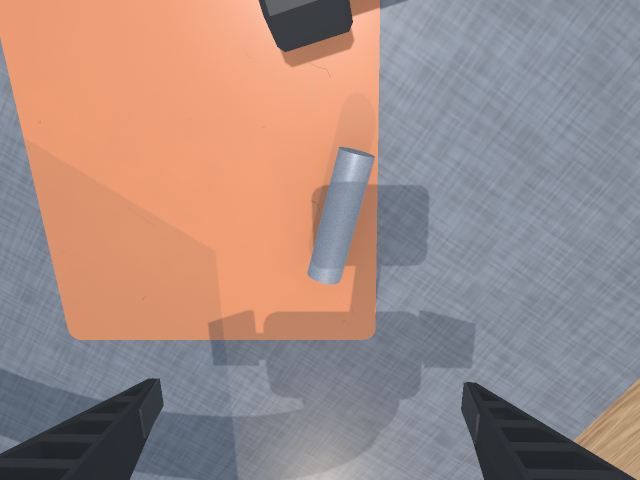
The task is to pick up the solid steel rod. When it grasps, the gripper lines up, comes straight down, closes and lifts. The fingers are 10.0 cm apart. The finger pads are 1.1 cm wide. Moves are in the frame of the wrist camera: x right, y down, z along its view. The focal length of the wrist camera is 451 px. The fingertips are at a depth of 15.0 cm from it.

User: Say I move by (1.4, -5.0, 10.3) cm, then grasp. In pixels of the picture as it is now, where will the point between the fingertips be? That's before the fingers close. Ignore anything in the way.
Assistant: (338, 242)

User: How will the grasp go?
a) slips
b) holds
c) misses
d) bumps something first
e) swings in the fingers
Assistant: c

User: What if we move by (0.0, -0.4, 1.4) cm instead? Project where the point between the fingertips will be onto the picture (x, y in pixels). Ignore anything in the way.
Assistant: (310, 368)
